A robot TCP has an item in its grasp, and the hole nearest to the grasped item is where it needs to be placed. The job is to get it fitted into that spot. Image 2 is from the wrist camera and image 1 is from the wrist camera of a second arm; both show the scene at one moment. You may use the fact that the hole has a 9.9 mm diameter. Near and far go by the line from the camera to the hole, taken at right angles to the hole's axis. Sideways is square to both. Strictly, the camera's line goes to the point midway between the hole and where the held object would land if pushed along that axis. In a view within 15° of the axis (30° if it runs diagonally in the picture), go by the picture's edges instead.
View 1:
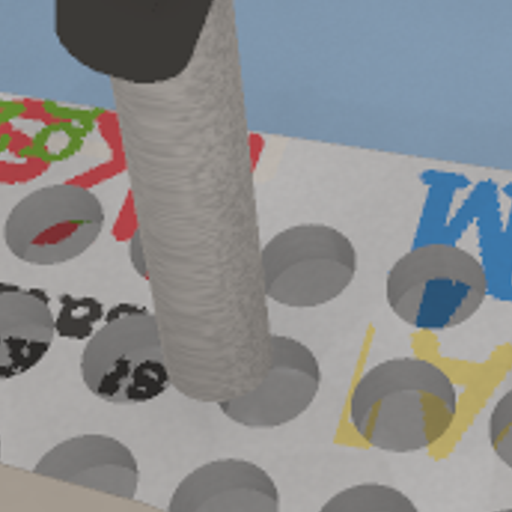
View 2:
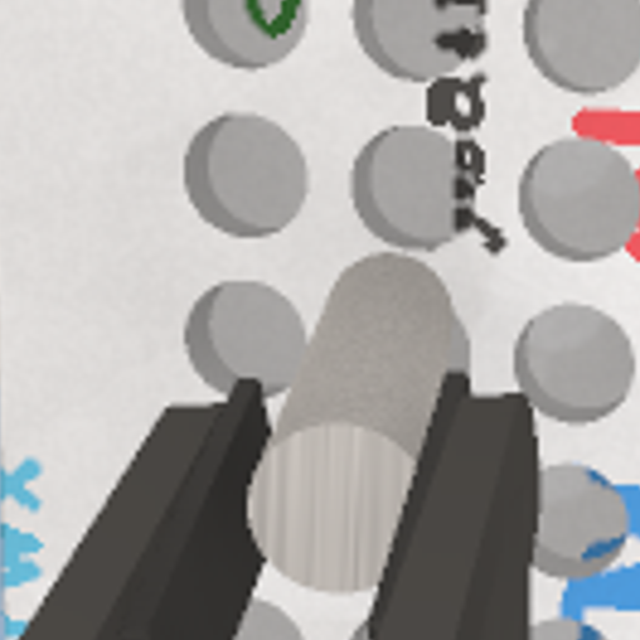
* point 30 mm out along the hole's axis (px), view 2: (312, 428)
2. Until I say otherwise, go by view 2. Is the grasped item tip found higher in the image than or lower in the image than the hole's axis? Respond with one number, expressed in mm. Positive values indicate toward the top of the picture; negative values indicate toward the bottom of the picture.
4
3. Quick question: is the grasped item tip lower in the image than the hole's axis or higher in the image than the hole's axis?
higher
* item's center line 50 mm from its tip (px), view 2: (346, 482)
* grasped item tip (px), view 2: (390, 314)
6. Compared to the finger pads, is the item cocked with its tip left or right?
left
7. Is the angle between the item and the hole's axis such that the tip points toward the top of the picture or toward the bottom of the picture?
up
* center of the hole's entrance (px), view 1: (267, 380)
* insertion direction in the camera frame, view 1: [-0.01, 0.58, 0.81]
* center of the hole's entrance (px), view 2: (410, 352)
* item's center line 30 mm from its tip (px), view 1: (183, 119)
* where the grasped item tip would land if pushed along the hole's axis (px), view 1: (227, 380)
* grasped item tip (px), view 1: (219, 360)
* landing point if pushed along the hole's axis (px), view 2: (401, 306)
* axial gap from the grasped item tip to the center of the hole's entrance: 4 mm
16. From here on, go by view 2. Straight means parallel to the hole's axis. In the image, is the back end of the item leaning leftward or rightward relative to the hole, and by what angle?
Rightward, 10°
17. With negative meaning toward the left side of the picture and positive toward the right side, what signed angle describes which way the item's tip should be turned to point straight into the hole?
+10°
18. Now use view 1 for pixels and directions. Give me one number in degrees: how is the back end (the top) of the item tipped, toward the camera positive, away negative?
-8°
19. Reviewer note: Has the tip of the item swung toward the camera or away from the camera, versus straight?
The tip has swung 8° toward the camera.
